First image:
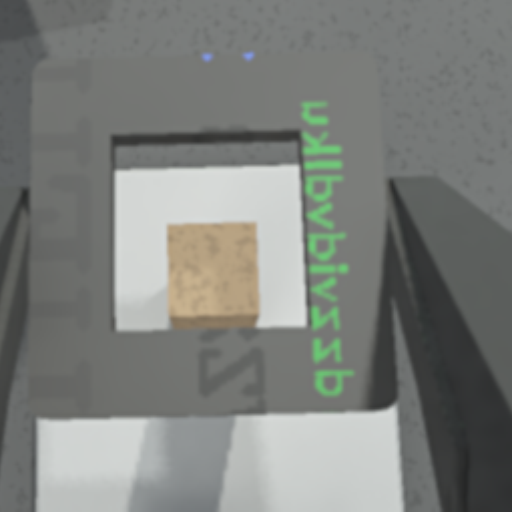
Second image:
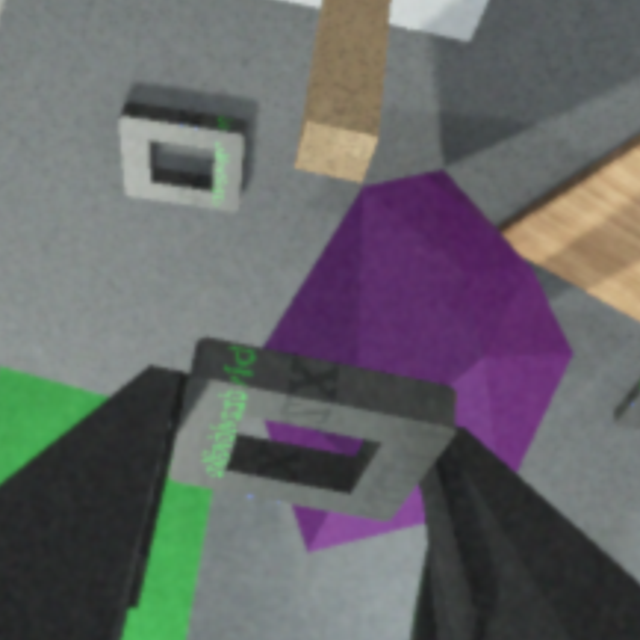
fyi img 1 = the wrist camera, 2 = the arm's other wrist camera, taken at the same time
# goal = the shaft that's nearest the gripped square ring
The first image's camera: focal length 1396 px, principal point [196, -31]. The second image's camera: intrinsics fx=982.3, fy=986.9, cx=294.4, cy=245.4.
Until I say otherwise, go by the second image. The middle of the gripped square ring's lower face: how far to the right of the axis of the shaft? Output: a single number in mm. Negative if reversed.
0
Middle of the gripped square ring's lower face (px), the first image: [208, 236]
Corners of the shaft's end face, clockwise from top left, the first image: [166, 223], [256, 221], [260, 314], [168, 316]

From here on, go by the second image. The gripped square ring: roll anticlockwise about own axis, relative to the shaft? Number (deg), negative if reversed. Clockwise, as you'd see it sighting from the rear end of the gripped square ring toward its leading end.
0.0
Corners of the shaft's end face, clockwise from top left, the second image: [307, 121], [378, 137], [361, 182], [294, 168]

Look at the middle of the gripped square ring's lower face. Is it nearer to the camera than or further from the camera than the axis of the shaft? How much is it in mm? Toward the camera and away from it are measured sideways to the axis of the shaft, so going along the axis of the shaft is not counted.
Nearer, 2 mm

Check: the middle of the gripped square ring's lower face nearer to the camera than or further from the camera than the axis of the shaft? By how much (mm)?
Nearer, 2 mm
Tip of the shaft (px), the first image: [212, 268]
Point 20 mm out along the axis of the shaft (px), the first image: [212, 242]
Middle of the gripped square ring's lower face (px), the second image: [305, 417]
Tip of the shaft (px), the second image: [335, 153]
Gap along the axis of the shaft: 39 mm
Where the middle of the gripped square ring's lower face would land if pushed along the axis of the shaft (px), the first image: [211, 289]
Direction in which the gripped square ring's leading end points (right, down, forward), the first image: [0.01, 0.32, 0.95]
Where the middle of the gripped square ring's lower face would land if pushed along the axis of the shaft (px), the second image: [340, 143]
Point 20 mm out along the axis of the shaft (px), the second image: [318, 278]
